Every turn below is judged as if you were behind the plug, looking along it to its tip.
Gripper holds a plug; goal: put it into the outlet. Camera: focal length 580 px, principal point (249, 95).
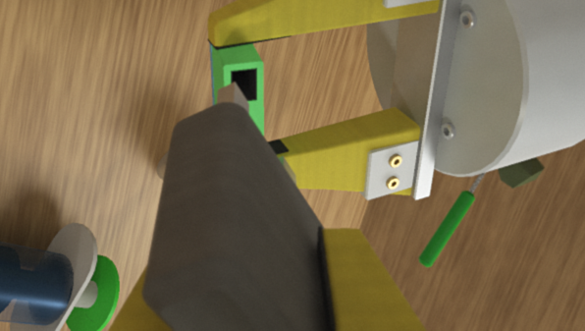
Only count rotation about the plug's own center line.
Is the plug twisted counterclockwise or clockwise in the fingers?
counterclockwise
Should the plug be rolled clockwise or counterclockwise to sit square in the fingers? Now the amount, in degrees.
27° clockwise
